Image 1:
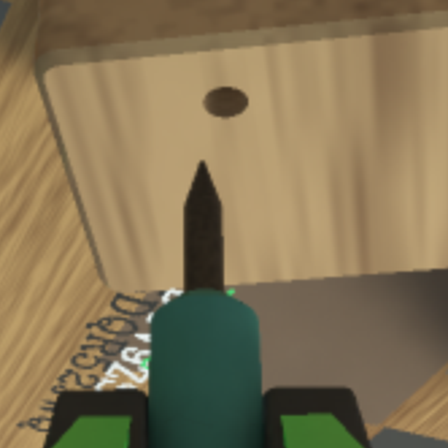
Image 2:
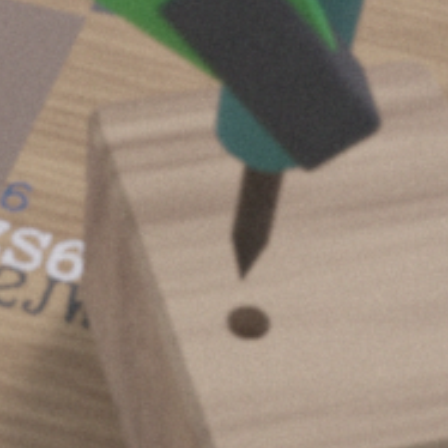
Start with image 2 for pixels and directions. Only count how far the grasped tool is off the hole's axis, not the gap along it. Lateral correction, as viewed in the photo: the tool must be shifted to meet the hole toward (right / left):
Right
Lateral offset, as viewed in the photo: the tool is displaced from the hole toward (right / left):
Left
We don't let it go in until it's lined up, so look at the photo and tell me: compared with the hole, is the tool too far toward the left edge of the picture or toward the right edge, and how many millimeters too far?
Toward the left edge, 1.9 mm
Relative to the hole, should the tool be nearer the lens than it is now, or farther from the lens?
Farther
